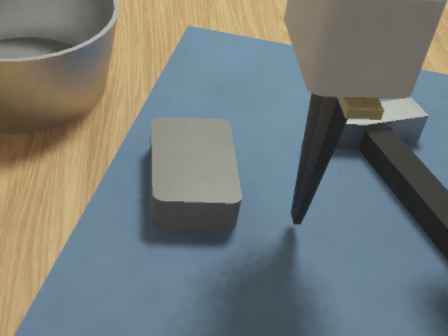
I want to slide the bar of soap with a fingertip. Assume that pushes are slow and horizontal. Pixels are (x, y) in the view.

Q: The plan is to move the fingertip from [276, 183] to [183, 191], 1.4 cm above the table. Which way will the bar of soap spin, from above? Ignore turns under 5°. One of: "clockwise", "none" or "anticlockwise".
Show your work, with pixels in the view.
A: In the view, it goes mostly left.
The center of mass is at [192, 171].
The push's line passes below the center of mass.
Pushing left, below the center of mass, turns it clockwise.
Answer: clockwise
